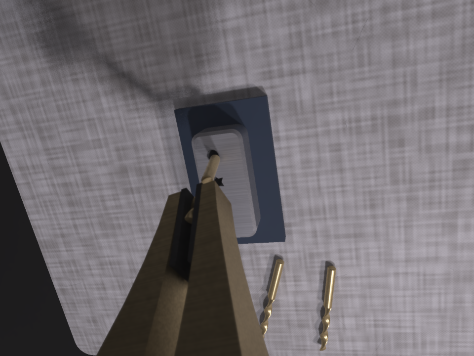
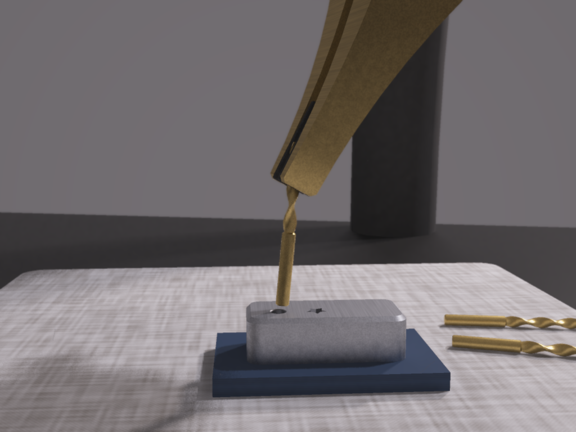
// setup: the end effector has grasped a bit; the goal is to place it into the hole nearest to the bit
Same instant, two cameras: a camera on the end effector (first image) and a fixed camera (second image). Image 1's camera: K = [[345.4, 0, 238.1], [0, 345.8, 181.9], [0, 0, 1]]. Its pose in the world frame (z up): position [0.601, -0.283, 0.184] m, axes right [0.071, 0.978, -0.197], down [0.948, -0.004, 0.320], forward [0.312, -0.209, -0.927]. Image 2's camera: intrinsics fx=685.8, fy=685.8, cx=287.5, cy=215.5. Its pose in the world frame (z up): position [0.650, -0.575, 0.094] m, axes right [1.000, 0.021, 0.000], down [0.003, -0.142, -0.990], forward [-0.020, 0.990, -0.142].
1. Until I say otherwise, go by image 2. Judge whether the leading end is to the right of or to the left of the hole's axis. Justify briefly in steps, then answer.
Leading end at (282,305), hole at (278,311)
Gap along the axis ≈ 1.8 mm
Pushed straight in, it lands at (282,310)
Its miss has a component of 3.9 px to the right
Scale that way ≈ 2.72 px/mm
Offset = 3.9 / 2.72 = 1.4 mm
Answer: Right

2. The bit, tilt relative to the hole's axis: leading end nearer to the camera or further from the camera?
Nearer

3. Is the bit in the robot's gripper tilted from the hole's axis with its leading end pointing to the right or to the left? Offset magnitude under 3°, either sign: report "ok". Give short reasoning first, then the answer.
Leading end at (282,305)
30 mm back along its center line: (289,224)
If it were straight, that would be at (282,225)
The difference has a component of 7.8 px to the right
At about 2.74 px/mm, that's 7.8 / 2.74 = 2.8 mm
Its back end leans asin(2.8 / 30) = 5° that way, so its leading end points to the left
Answer: Left

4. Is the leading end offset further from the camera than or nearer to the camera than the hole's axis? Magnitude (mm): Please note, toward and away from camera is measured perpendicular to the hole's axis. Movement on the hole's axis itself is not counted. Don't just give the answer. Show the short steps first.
Image 2: leading end at (282,305), hole at (278,311)
Image 1: leading end at (215,159), hole at (212,155)
Let g be the gap along the axis, d the offset away from image 2's camera, and s the offset to the right in image 2
s ≈ 1.4 mm
In image 2 it looks 2.2 mm out along the axis: 0.96 g + 0.28 d = 2.2
In image 1 it looks 0.3 mm out along the axis: 0.36 g - 0.74 d + 0.57 s = 0.3
Solving: g = 1.8 mm, d = 1.6 mm
Answer: 1.6 mm further
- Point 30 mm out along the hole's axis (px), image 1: (193,173)
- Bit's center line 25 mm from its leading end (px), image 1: (207,179)
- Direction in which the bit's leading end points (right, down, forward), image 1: [0.07, -0.40, 0.91]
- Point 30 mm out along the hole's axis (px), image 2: (278,230)
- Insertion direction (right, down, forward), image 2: [0.00, 0.99, 0.14]
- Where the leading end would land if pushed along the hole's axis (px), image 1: (216,158)

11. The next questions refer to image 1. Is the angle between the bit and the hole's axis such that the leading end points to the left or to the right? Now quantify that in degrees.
7° left

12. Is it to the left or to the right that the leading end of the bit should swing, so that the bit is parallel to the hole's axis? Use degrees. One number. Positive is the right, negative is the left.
7
